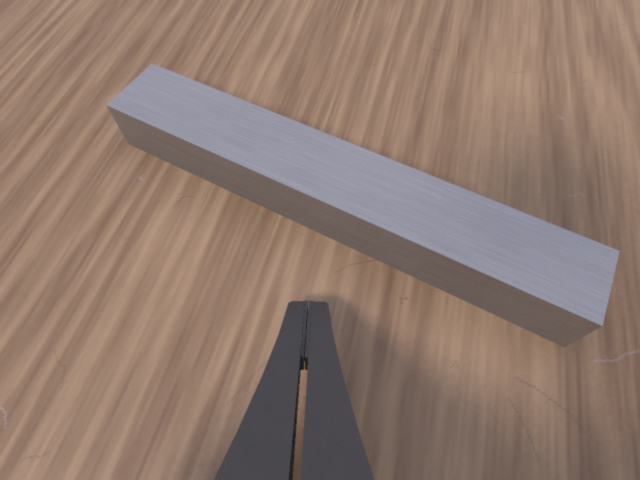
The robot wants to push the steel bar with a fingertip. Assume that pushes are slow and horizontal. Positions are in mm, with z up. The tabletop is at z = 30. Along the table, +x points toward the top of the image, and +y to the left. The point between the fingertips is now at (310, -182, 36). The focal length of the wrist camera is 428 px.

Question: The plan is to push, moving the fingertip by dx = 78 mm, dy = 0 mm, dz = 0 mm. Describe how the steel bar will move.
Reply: It slides, and turns clockwise by about 20° (seen from above).
